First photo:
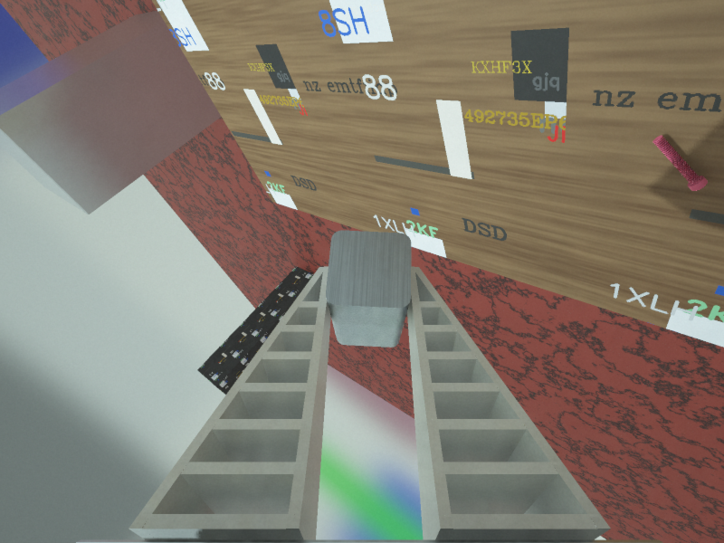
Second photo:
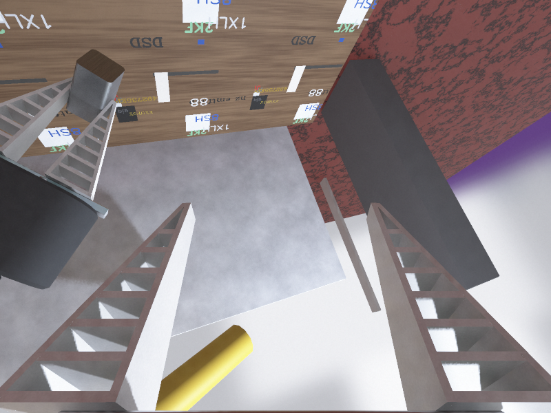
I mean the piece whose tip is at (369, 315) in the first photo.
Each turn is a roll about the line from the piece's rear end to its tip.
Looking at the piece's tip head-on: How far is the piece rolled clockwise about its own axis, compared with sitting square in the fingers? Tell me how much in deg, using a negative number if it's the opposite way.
-3
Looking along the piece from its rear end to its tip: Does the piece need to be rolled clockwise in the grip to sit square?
no
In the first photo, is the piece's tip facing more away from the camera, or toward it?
away
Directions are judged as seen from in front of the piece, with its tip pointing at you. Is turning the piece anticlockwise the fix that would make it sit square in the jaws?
no
